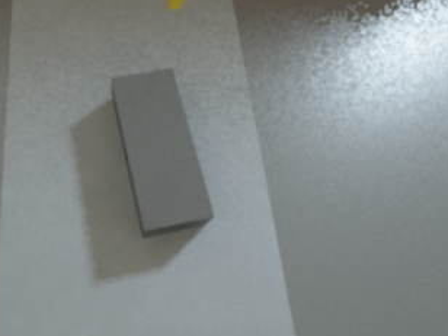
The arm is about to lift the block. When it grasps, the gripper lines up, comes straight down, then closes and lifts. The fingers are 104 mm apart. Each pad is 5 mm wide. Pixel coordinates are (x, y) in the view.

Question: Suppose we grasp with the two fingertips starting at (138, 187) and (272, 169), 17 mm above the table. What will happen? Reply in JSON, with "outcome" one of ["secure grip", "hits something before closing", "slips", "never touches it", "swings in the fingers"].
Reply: {"outcome": "hits something before closing"}
